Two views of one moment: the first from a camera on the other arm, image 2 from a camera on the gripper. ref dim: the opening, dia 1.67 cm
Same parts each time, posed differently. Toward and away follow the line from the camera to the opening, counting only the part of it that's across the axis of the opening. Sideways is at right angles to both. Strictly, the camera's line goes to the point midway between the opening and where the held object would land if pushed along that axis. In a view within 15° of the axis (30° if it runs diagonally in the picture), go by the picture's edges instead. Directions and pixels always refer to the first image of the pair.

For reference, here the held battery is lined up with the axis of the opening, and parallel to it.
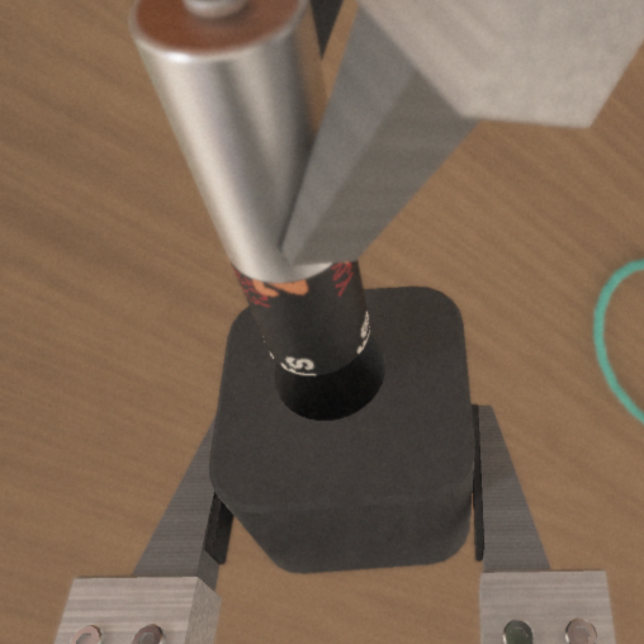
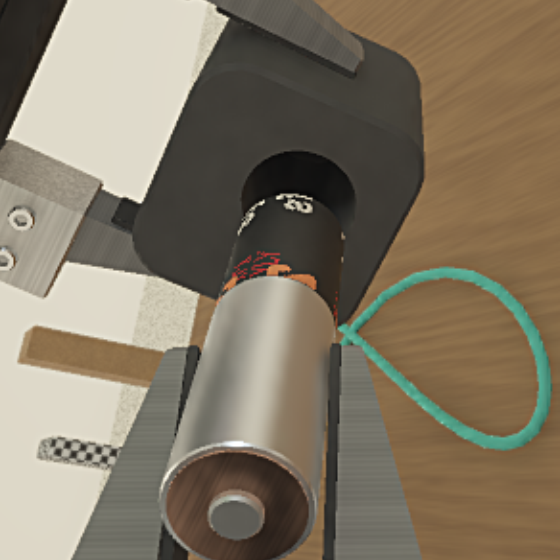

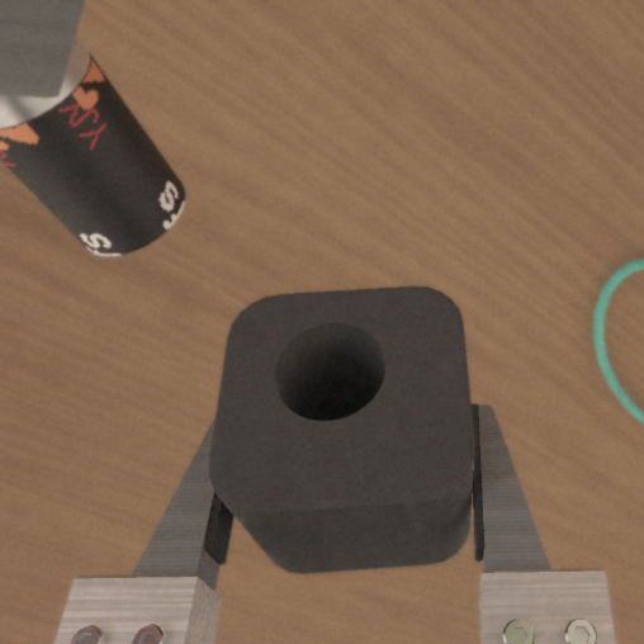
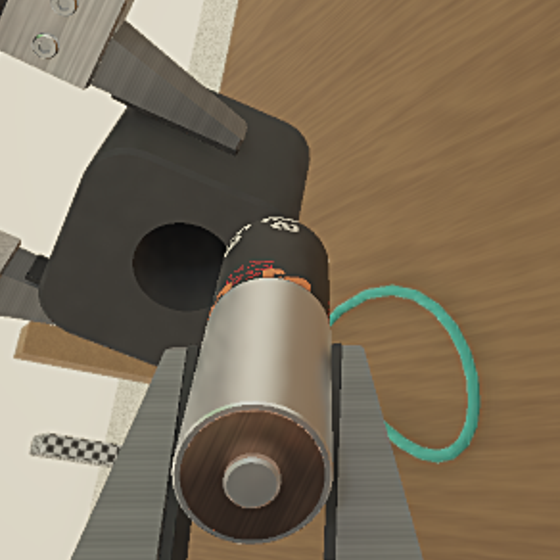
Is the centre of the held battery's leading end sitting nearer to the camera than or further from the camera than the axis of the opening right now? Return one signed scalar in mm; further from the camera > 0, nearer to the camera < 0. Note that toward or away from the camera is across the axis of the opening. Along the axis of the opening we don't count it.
18.6
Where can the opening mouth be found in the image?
[330, 369]
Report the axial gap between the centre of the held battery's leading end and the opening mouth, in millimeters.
25.7

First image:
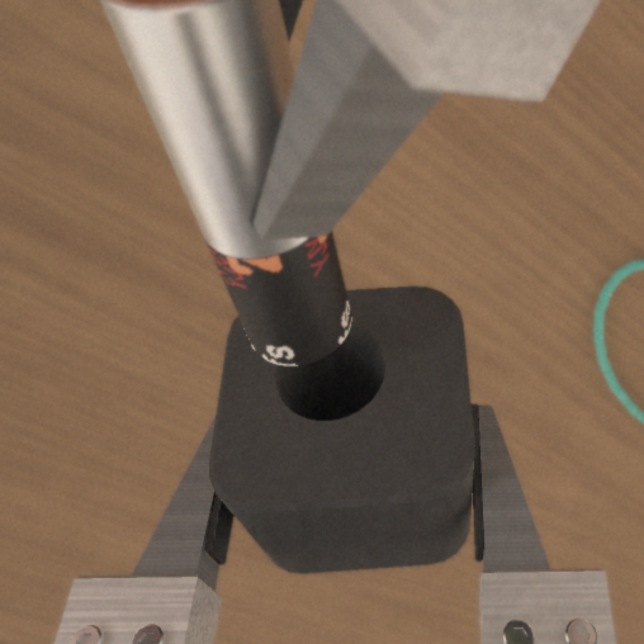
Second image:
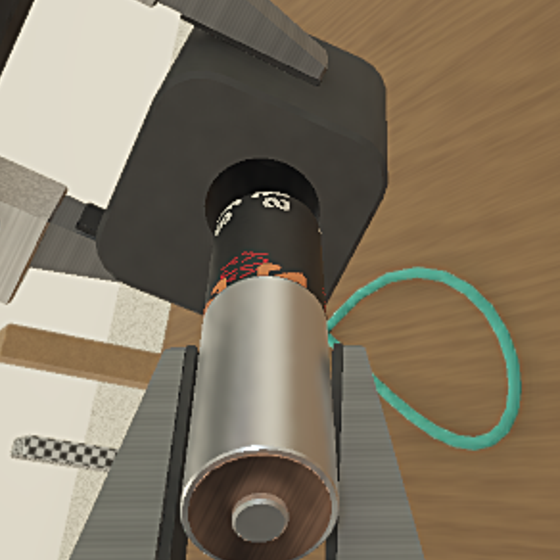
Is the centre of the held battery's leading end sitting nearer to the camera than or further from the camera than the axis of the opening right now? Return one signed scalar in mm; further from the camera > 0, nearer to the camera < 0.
1.7
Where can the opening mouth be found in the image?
[330, 369]
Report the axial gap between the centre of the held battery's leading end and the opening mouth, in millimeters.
11.6

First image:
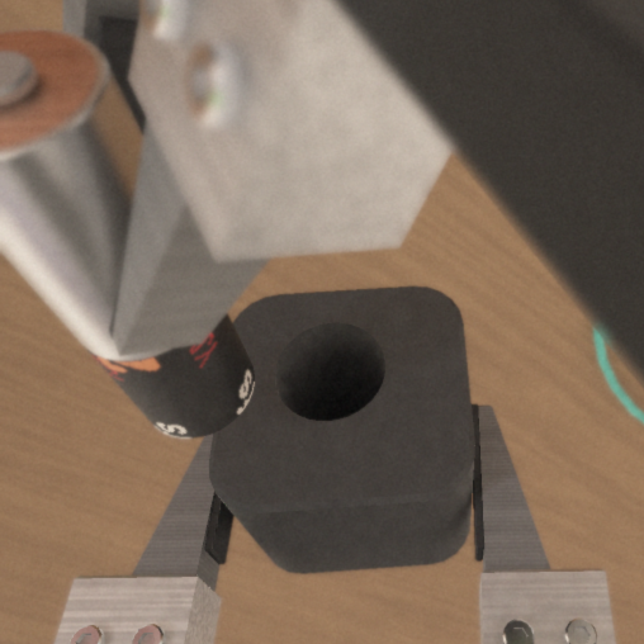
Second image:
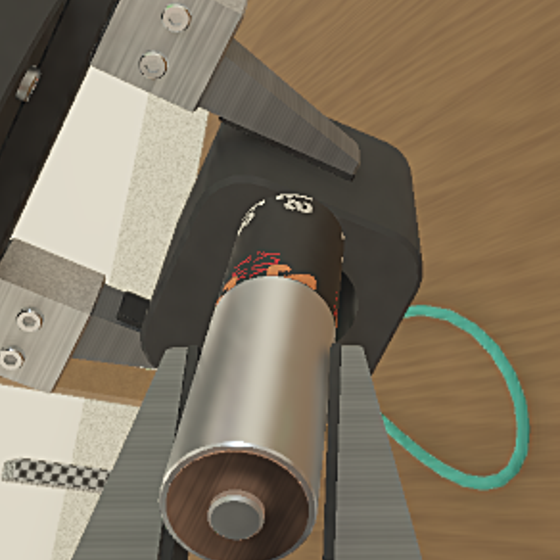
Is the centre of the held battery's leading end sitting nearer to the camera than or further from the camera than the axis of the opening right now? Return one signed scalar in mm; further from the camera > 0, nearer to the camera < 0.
-0.3
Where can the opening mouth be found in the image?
[330, 369]
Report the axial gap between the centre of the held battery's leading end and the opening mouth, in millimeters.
11.2

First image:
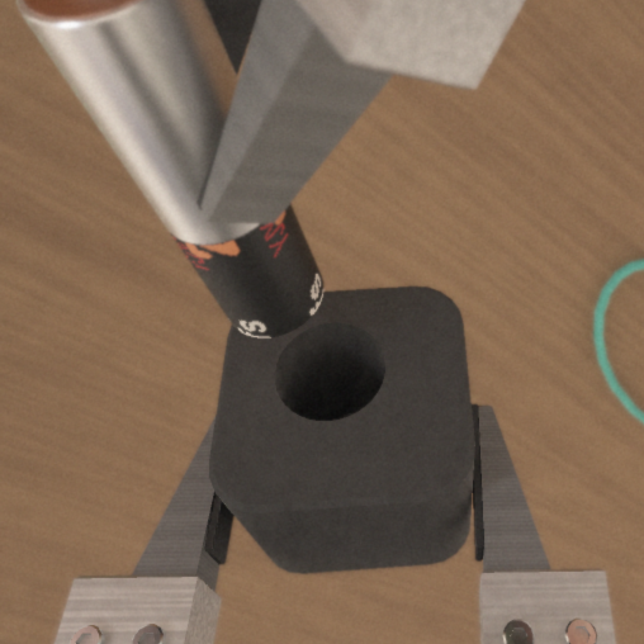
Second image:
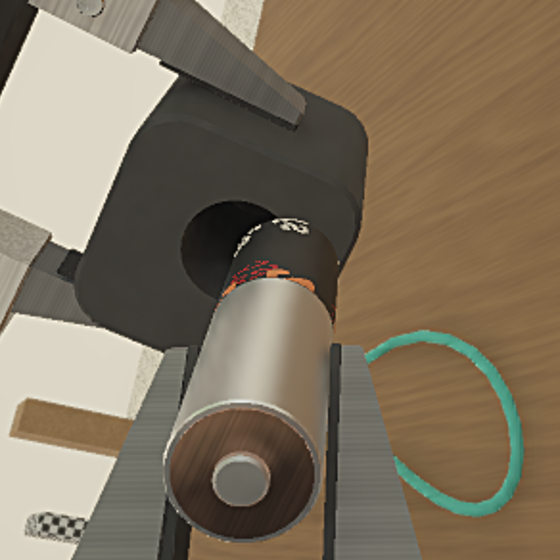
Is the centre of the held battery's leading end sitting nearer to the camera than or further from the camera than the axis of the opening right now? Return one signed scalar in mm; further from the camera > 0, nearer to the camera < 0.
8.0
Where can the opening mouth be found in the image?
[330, 369]
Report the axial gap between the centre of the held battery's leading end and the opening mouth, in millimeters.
11.1
